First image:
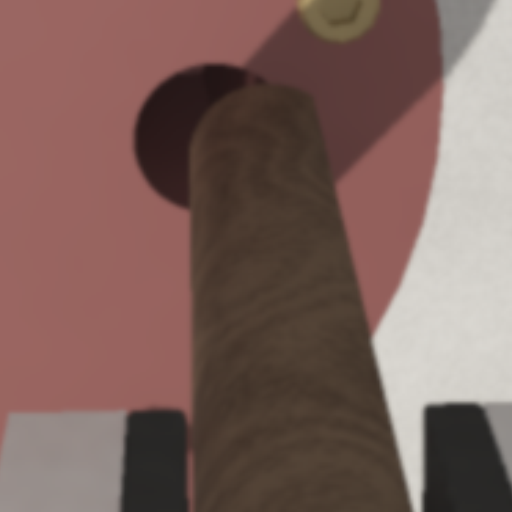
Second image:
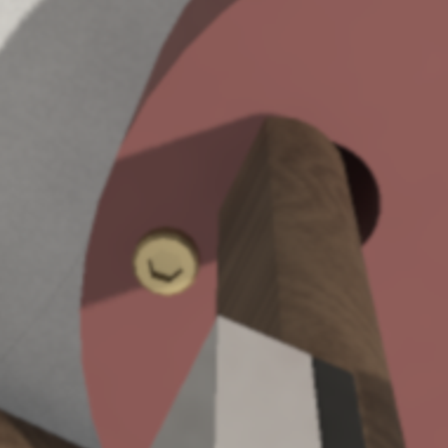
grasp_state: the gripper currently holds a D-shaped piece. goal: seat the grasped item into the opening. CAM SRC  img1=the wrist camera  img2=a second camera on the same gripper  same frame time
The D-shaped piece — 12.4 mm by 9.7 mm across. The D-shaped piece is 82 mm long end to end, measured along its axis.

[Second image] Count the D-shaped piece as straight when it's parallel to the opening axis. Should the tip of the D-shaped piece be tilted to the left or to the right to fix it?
The tip should be tilted to the right.
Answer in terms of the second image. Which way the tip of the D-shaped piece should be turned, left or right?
It should be turned to the right.
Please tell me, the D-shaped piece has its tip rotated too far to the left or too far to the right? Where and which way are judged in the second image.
Too far to the left.
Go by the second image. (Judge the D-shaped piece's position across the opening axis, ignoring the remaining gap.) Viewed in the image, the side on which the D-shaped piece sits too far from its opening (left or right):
Left
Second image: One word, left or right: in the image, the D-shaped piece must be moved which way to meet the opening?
right
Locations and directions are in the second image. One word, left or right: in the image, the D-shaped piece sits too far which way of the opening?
left
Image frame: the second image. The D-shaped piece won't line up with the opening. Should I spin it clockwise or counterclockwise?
Spin it 23° clockwise.
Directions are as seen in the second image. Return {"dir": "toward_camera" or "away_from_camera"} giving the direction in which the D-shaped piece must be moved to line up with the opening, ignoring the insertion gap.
{"dir": "away_from_camera"}
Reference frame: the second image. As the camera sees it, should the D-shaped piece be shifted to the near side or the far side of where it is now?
the far side
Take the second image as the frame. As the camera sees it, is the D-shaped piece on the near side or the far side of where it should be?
the near side
